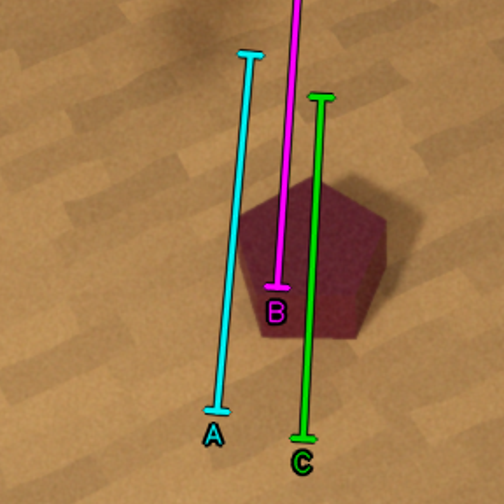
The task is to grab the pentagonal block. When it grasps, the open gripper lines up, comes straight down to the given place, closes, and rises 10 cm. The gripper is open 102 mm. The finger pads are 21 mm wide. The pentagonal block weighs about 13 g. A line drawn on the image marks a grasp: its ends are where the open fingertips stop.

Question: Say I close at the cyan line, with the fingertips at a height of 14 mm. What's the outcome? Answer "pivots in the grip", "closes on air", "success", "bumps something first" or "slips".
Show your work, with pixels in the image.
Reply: Open fingertips: [217, 411] and [250, 54]
Way in: clear.
The fingers overlap it by 4 mm from their tips.
Width at the pads: 25 mm
Once gripped, the pads press on it about 20° from head-on.
Weight: about 13 g
Center of mass: [310, 262], 12 mm horizontally from the middle of where it's gripped
The pads can hold that.
Answer: success
